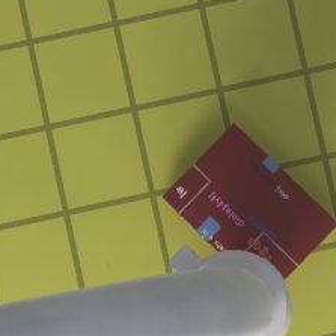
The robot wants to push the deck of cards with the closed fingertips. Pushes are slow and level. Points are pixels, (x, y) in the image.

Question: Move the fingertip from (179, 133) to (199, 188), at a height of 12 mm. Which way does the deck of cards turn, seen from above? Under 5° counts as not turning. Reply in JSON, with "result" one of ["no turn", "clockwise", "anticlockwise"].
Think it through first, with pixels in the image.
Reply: In the image, it goes mostly down.
The center of mass is at (250, 211).
The push's line passes left of the center of mass.
Pushing down, left of the center of mass, turns it counterclockwise.
Answer: {"result": "anticlockwise"}
